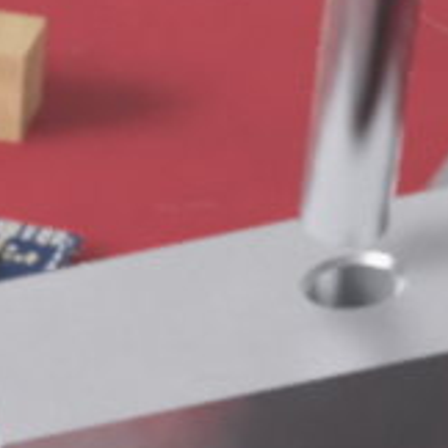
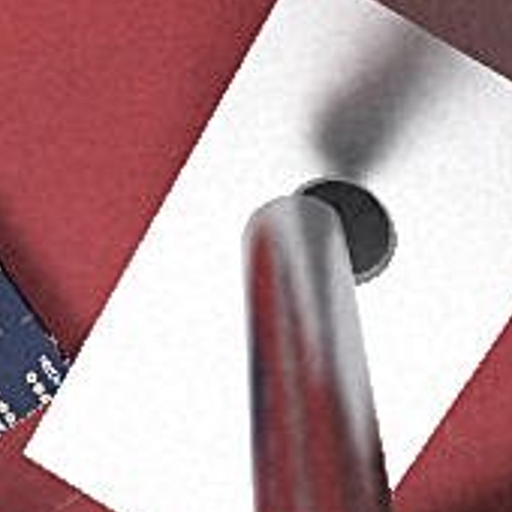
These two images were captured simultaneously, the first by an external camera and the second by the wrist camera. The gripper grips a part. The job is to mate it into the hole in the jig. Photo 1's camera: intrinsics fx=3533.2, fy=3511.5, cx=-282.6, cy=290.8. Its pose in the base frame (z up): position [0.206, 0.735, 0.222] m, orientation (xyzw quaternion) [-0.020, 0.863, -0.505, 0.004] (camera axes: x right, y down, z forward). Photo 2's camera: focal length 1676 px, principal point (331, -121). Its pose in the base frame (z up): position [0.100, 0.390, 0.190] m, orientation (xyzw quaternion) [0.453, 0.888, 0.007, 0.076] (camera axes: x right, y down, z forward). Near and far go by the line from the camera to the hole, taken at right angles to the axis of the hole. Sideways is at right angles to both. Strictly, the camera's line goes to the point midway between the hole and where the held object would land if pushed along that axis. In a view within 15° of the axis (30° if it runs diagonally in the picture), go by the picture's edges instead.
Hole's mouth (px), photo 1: (353, 281)
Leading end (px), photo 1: (343, 222)
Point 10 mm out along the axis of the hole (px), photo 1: (342, 201)
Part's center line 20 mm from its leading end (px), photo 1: (362, 83)
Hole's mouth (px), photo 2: (337, 232)
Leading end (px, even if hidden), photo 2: (292, 238)
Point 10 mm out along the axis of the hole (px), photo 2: (311, 285)
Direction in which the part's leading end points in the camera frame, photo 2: [-0.07, -0.26, 0.96]
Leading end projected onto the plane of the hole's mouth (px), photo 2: (307, 210)
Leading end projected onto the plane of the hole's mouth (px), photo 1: (349, 265)
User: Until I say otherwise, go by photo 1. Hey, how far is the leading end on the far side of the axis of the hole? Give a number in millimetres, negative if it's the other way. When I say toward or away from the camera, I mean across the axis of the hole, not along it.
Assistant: 3
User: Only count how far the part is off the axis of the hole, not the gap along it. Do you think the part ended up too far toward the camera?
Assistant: No
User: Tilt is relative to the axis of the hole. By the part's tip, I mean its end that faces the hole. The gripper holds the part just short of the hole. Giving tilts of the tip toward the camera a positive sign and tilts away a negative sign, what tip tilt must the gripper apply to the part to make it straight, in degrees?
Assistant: +14°
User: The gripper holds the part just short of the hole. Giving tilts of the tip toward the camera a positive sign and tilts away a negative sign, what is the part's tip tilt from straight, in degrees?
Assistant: -14°
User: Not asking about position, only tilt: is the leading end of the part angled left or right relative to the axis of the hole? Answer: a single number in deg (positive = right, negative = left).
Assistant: -11
